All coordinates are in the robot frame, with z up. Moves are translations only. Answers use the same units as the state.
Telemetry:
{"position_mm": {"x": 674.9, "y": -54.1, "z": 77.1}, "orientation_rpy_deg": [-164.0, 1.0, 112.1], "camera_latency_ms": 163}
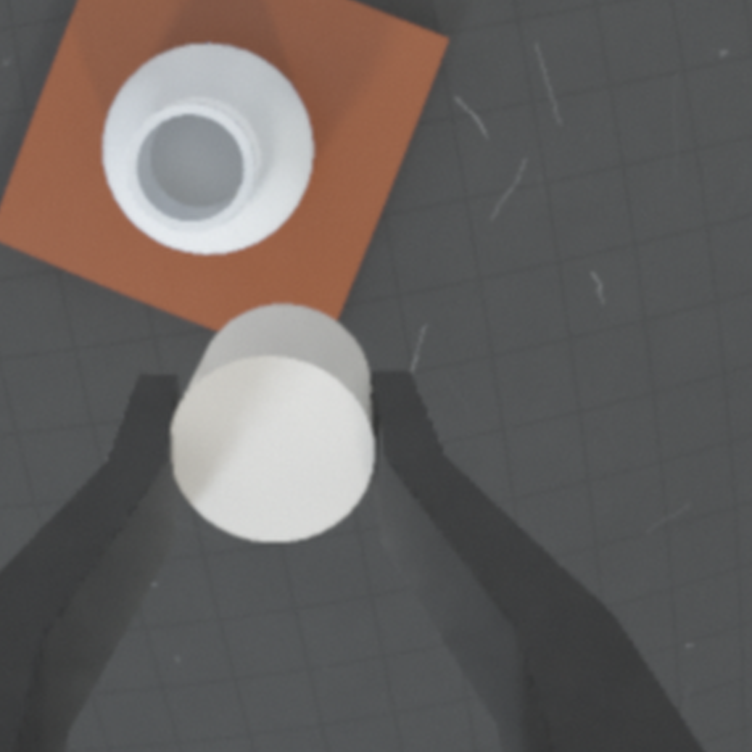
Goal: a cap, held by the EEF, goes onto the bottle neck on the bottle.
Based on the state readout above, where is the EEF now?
{"x": 674.9, "y": -54.1, "z": 77.1}
